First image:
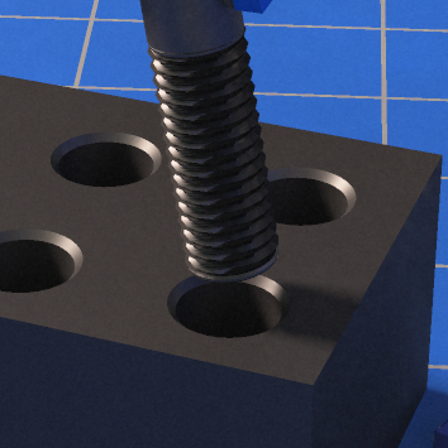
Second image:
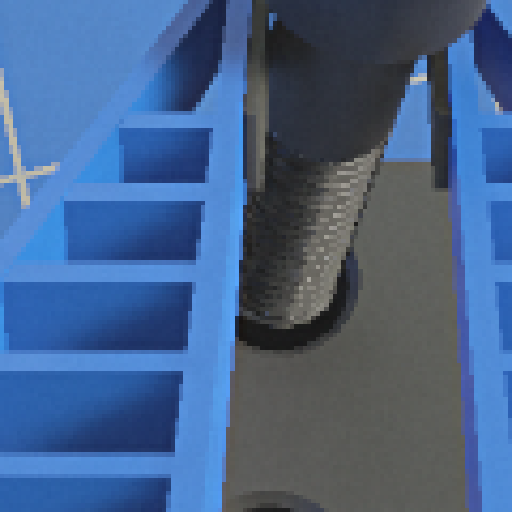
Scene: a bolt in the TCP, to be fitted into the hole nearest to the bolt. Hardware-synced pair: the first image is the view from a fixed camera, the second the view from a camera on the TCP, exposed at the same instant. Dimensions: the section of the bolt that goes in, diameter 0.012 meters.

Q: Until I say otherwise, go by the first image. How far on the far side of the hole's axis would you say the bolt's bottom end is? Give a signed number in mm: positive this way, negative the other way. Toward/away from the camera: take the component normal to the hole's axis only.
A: 1.4
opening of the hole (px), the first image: [228, 303]
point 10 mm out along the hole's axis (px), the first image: [229, 235]
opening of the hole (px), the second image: [278, 280]
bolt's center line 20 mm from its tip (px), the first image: [209, 117]

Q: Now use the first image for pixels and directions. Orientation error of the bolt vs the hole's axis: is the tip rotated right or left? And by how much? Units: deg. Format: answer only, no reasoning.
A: 9° right

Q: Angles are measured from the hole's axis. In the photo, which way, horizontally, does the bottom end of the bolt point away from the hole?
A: Right
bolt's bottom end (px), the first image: [233, 260]
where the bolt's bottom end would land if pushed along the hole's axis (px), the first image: [233, 296]
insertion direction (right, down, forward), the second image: [0.00, 0.60, 0.80]
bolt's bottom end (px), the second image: [276, 269]

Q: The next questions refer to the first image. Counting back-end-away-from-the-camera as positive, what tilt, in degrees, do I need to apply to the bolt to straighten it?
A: -3 degrees

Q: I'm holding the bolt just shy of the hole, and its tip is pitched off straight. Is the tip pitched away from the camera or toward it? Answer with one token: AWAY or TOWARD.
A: TOWARD
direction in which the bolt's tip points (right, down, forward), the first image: [0.16, 0.88, 0.44]
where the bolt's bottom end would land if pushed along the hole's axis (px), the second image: [277, 295]
